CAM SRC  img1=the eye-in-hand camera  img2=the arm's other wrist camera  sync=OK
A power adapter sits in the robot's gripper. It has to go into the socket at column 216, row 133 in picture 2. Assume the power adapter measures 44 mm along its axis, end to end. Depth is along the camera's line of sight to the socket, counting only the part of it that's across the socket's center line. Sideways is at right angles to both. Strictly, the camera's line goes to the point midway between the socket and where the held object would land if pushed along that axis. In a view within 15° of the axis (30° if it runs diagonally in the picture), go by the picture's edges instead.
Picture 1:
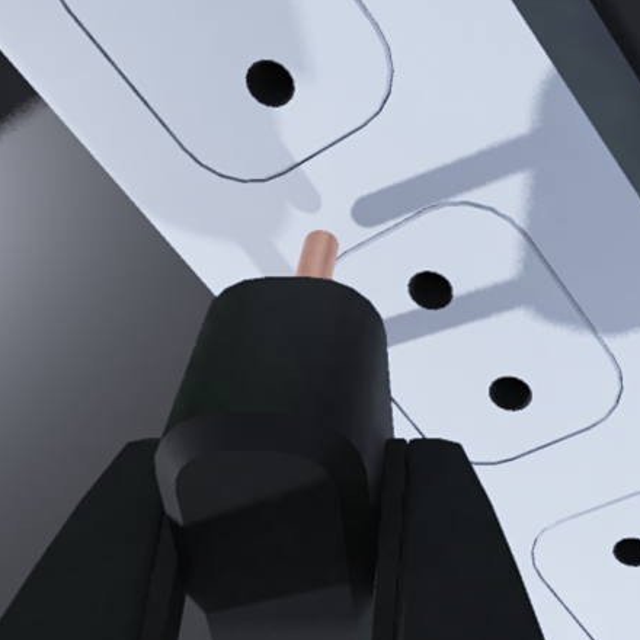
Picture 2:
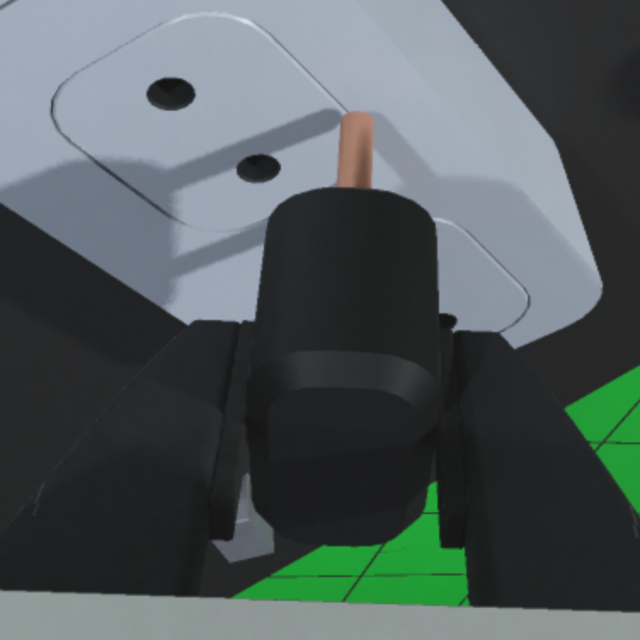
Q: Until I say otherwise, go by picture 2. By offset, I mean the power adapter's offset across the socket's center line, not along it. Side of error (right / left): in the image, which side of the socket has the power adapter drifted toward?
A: Right
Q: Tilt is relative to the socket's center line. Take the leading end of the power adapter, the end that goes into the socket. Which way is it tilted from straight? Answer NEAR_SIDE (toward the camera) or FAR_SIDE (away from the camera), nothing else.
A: FAR_SIDE
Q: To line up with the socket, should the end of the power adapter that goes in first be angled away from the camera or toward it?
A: toward
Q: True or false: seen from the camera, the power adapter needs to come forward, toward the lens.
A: True
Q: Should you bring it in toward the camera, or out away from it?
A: In toward the camera
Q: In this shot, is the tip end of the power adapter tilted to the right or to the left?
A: It's tilted to the right.
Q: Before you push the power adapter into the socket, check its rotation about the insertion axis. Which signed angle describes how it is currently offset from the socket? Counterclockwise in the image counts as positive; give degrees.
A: -34°
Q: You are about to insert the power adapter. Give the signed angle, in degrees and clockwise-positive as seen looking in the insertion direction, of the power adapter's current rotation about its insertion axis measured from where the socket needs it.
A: +34°
